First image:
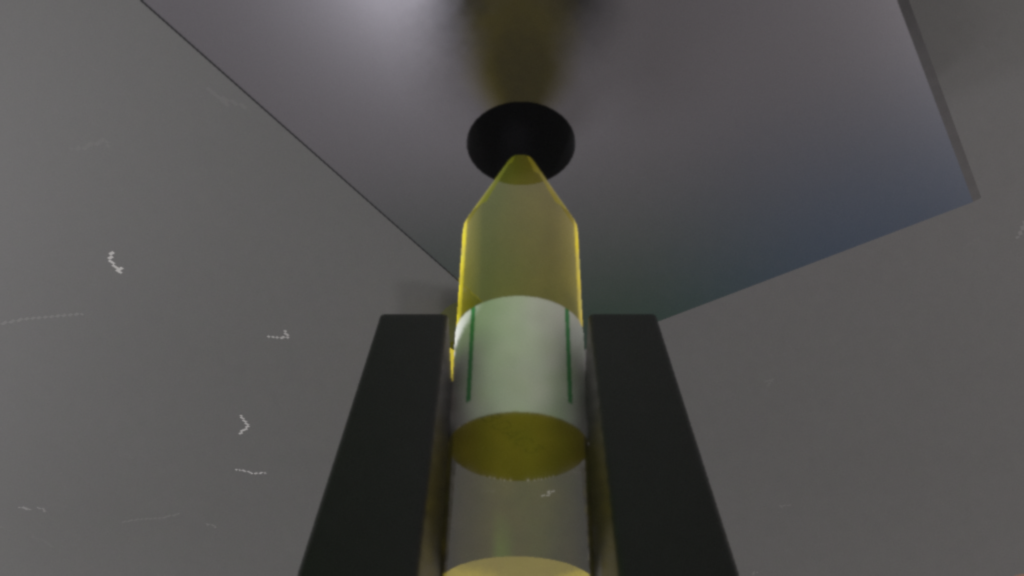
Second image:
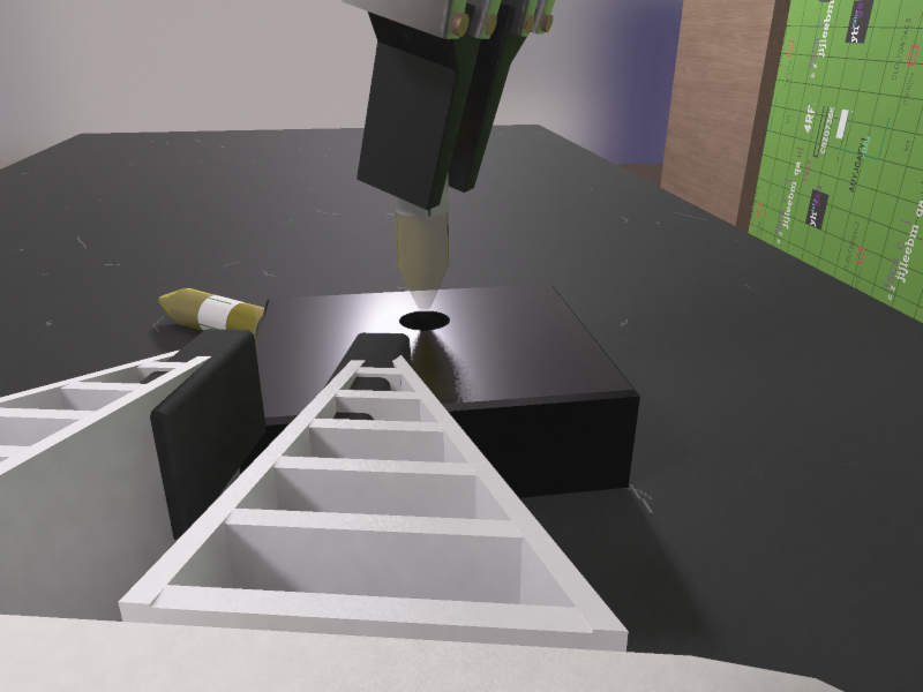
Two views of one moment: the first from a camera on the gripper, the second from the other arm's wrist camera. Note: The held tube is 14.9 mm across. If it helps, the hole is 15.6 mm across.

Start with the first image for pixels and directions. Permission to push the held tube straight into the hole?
Yes. It's lined up and straight, so push it straight in.
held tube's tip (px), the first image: (521, 164)
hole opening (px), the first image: (521, 145)
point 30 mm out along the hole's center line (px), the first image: (520, 310)
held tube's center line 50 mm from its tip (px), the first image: (517, 497)
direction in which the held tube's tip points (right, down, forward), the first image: [0.01, -0.77, 0.64]
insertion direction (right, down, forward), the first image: [0.00, -0.77, 0.64]
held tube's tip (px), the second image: (424, 307)
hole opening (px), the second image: (424, 320)
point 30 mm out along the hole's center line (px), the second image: (422, 223)
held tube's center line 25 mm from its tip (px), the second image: (422, 225)
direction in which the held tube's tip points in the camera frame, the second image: [0.00, 0.91, 0.42]
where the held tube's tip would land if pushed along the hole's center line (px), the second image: (424, 320)
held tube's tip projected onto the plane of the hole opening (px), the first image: (521, 145)
